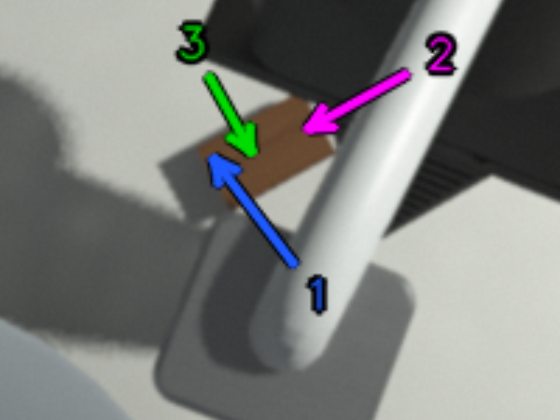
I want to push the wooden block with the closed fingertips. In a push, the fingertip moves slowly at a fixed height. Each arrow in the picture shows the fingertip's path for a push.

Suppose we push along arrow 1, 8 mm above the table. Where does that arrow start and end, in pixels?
From (293, 263) to (214, 159)

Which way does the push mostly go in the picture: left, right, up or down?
up

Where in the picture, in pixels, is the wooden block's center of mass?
(266, 151)

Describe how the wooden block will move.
It slides, and turns clockwise by about 55° (seen from above).
